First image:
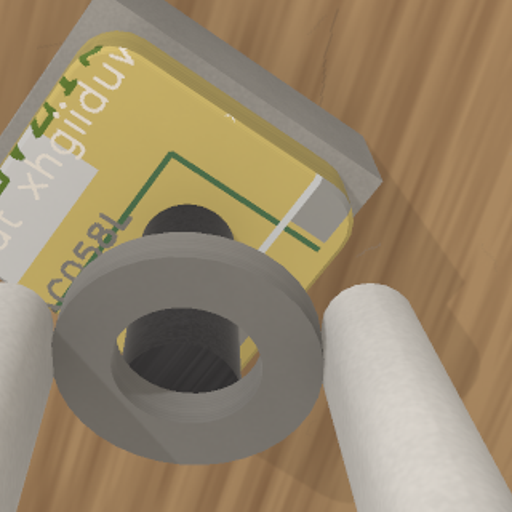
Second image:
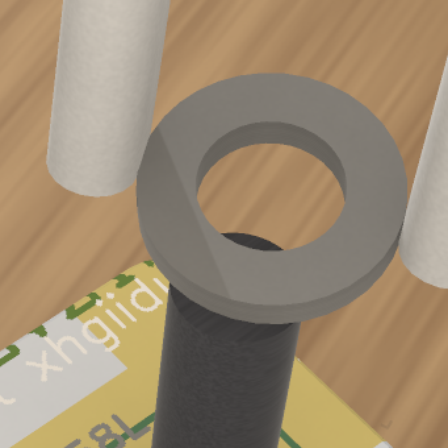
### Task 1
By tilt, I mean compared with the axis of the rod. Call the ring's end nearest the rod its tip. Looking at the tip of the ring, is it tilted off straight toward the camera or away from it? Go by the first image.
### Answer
Toward

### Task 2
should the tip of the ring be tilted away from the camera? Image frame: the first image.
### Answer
yes

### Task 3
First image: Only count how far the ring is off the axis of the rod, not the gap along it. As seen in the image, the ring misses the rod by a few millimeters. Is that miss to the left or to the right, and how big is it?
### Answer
To the right, 0.9 mm

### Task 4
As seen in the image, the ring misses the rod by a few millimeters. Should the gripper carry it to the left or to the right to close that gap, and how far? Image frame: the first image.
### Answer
To the left, 0.9 mm

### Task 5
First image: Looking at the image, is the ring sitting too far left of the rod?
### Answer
No

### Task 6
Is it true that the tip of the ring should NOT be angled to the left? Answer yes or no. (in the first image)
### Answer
no

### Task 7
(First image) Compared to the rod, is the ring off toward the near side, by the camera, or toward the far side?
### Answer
Toward the near side, 11.1 mm.

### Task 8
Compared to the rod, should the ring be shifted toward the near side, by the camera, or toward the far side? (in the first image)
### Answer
Toward the far side, 11.1 mm.

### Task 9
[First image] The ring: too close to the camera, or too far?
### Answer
Too close
